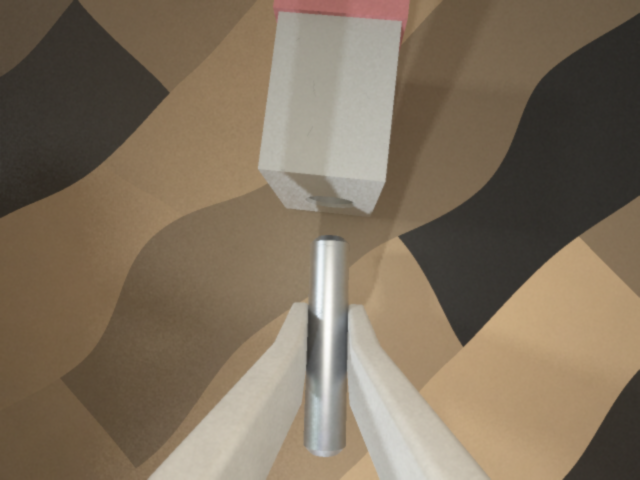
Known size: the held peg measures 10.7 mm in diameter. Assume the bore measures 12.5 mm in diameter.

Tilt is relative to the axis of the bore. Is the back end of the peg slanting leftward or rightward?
It slants rightward.
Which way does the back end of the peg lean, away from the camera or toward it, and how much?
Toward the camera, 6 degrees.
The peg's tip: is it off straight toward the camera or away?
Away, by 6°.
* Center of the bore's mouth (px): [330, 202]
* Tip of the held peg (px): [330, 237]
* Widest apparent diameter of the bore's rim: 45 px
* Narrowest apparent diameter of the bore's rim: 9 px
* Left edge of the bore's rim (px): [308, 199]
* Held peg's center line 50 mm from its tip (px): [324, 431]
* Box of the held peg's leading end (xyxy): [317, 235, 342, 240]
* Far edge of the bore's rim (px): [330, 206]
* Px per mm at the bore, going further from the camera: 0.7
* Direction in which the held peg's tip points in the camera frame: [0.03, -0.98, 0.19]
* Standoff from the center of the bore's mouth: 9.9 mm
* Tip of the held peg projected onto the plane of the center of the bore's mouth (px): [334, 202]
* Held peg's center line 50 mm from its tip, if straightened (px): [308, 424]
